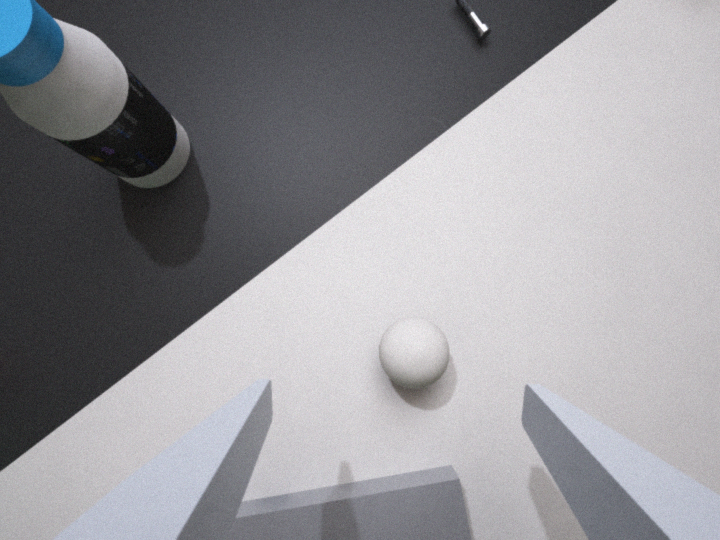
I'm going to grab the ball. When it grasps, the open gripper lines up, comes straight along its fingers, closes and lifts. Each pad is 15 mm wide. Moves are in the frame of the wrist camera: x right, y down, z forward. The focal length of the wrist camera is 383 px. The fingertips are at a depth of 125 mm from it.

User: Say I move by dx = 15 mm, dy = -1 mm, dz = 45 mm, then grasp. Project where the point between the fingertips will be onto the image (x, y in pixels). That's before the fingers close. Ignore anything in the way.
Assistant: (420, 363)

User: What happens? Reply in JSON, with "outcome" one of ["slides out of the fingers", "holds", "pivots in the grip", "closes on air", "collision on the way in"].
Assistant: {"outcome": "slides out of the fingers"}

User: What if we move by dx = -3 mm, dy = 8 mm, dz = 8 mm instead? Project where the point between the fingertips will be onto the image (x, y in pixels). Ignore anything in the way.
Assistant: (385, 414)
